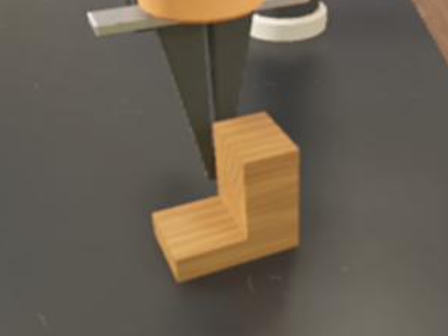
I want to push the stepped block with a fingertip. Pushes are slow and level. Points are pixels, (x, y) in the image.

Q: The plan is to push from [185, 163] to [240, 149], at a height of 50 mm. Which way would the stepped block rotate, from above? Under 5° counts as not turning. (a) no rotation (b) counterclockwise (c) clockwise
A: c
